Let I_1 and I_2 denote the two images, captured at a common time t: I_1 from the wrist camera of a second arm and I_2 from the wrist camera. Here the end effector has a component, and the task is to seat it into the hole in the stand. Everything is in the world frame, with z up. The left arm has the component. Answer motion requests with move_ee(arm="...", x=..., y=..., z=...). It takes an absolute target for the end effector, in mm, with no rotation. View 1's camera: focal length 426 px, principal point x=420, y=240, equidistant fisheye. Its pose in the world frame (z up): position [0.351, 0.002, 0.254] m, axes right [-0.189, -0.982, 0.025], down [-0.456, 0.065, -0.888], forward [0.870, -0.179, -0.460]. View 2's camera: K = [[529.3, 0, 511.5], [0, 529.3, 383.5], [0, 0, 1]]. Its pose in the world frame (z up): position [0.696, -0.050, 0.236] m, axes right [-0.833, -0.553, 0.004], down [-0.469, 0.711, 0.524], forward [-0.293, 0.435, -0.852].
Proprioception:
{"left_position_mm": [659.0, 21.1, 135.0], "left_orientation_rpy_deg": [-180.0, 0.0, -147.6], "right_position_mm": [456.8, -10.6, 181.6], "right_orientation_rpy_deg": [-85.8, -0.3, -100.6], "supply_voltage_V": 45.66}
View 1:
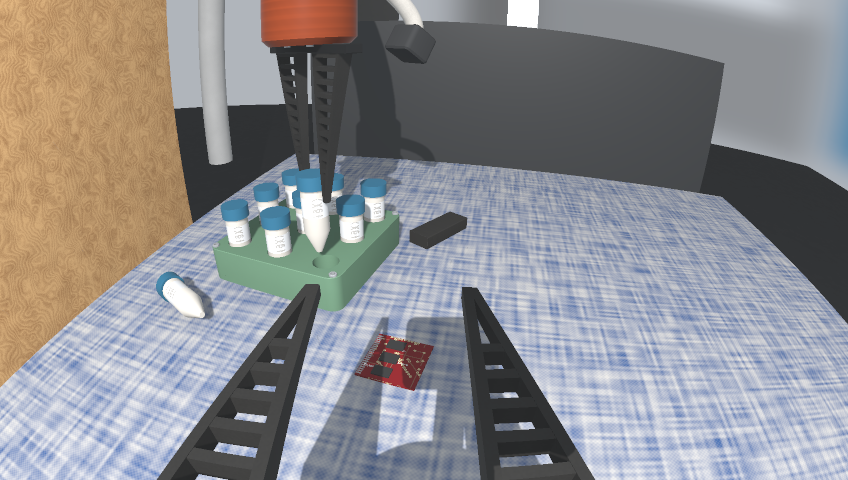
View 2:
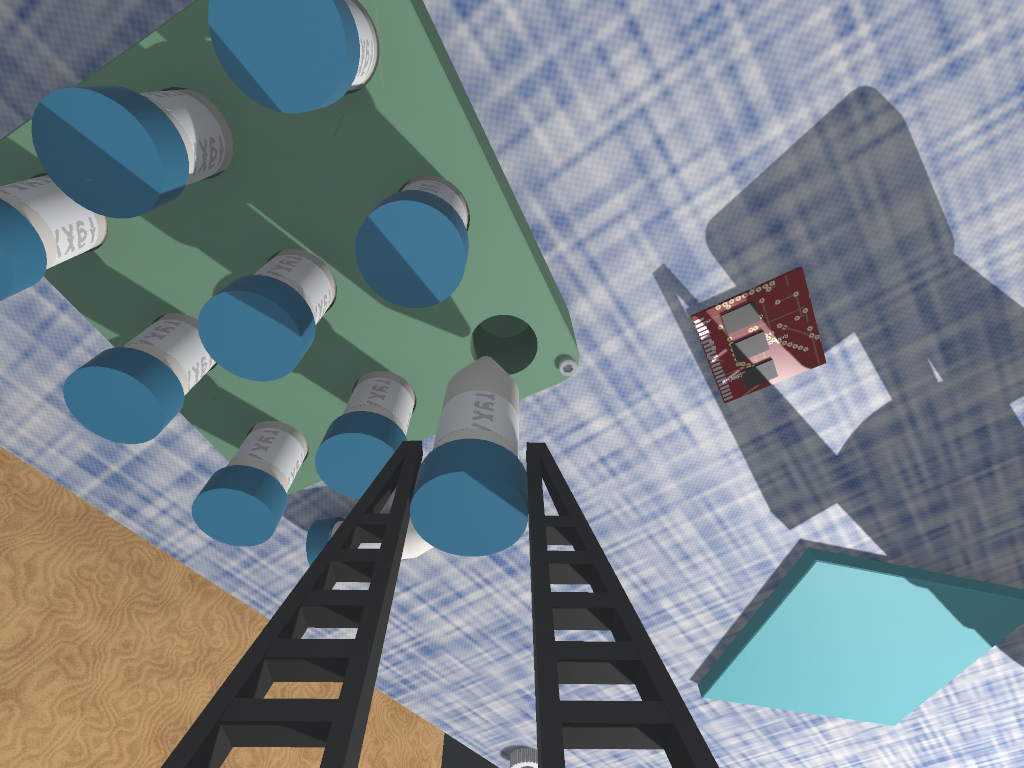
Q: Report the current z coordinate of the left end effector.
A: 135.0 mm
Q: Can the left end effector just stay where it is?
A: move_ee(arm="left", x=659.0, y=21.1, z=135.0)
